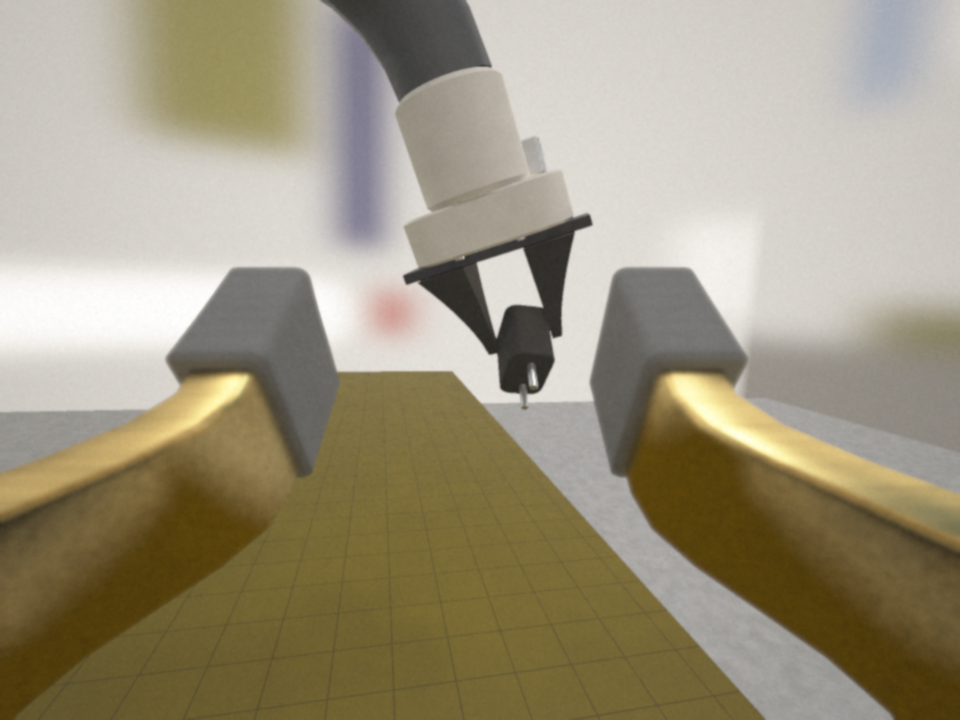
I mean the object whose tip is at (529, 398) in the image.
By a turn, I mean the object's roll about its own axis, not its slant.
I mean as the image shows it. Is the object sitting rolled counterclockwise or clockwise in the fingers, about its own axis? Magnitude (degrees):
clockwise, 31°

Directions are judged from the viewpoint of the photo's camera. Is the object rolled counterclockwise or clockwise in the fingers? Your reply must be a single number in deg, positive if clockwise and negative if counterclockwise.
31

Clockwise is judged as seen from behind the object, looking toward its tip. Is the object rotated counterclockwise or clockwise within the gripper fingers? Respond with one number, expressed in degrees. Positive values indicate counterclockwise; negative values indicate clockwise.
31
